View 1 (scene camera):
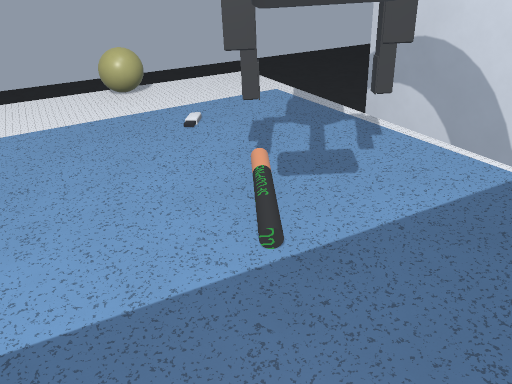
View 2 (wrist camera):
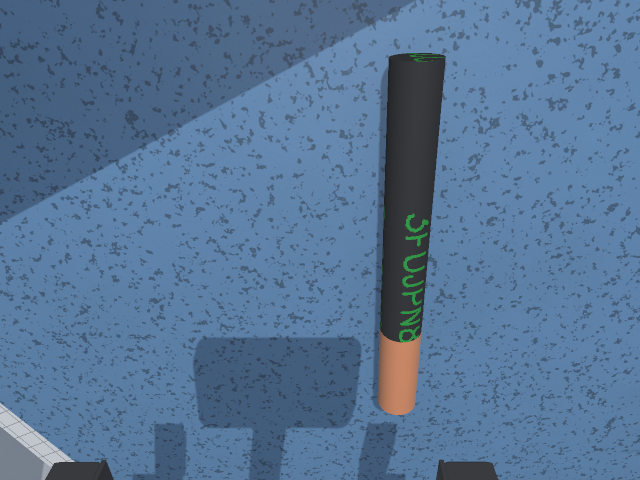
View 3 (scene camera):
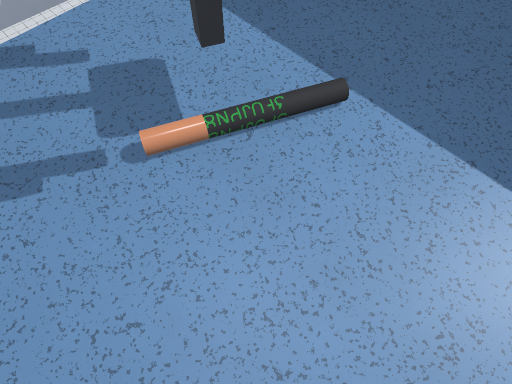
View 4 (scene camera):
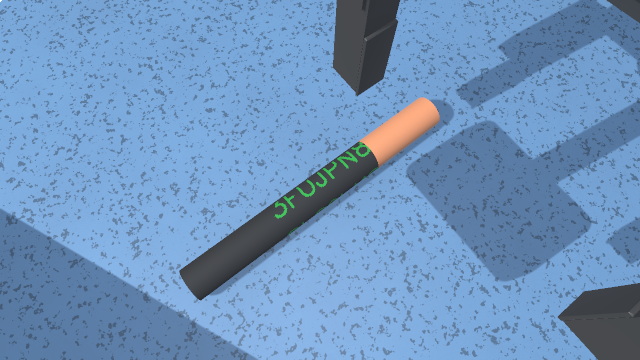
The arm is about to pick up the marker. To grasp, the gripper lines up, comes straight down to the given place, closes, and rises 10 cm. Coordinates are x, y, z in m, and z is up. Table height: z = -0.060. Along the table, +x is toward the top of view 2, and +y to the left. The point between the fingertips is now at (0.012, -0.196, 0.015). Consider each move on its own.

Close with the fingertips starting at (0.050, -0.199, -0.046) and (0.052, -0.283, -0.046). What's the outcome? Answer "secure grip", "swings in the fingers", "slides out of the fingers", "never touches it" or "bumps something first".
slides out of the fingers

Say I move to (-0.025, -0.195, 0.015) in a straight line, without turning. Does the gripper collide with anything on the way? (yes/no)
no

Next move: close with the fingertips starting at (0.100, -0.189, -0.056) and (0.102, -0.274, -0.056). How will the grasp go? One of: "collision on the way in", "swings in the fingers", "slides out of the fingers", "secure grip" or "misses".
secure grip

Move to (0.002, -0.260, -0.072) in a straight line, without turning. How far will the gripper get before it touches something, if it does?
About 0.094 m

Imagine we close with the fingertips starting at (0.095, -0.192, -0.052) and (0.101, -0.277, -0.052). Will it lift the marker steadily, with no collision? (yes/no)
yes

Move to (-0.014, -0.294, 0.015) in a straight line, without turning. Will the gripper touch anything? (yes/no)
no

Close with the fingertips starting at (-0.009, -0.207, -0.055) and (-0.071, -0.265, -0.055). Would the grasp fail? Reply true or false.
true

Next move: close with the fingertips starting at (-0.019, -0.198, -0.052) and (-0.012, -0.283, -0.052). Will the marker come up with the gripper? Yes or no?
Yes

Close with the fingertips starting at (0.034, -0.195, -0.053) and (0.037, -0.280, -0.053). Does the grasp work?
Yes

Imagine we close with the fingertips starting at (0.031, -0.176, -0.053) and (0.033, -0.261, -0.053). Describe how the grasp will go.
It's held firmly, and lifts cleanly.
